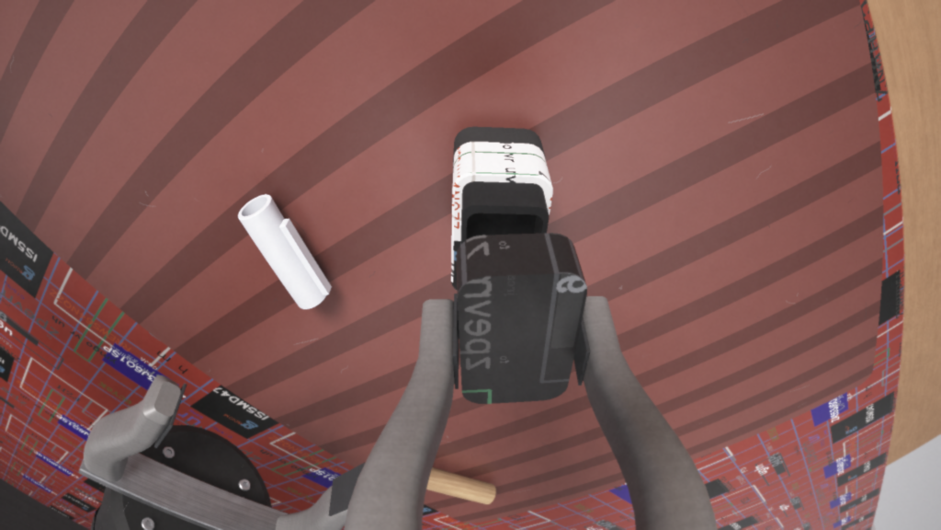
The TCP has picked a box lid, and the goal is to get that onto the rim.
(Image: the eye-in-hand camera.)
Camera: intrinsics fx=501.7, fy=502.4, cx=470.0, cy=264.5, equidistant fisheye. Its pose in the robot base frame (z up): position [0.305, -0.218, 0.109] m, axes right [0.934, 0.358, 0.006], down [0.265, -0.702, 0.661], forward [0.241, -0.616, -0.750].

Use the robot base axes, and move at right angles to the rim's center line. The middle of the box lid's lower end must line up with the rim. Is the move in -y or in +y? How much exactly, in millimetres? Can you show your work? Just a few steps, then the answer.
Move right ≈ -2.3 mm, along [0.89, 0.46, 0.00]
Move away from the camera ≈ -0.6 mm, along [0.46, -0.89, 0.00]
y: -2.3 × 0.46 + -0.6 × -0.89 = -0.5 mm
Answer: 0.5 mm -y
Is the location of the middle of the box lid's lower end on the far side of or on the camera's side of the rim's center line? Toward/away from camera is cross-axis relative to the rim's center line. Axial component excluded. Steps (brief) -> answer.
Leading end at (513, 305), rim at (500, 266)
Gap along the axis ≈ 14.6 mm
Pushed straight on, it lands at (509, 267)
Its miss has a component of 1.7 px away from the camera
Scale that way ≈ 2.7 px/mm
Offset = 1.7 / 2.7 = 0.6 mm
Answer: far side
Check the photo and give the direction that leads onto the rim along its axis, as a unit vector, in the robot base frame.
[0.00, 0.00, -1.00]
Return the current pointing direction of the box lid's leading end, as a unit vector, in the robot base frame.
[-0.03, -0.03, -1.00]
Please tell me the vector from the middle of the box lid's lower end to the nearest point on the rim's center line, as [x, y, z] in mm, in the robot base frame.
[-2.4, -0.5, 0.0]
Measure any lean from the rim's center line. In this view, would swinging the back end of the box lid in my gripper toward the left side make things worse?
No
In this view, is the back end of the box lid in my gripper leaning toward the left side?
No
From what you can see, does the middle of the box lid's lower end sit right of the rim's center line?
yes
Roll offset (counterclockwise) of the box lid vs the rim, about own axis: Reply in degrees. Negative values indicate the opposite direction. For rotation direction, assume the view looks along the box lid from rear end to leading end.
3
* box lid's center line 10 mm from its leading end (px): (517, 334)
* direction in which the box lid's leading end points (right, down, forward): [-0.04, -0.65, 0.76]
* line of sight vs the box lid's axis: 46°
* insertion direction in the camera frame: [-0.01, -0.66, 0.75]
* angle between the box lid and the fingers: 2°
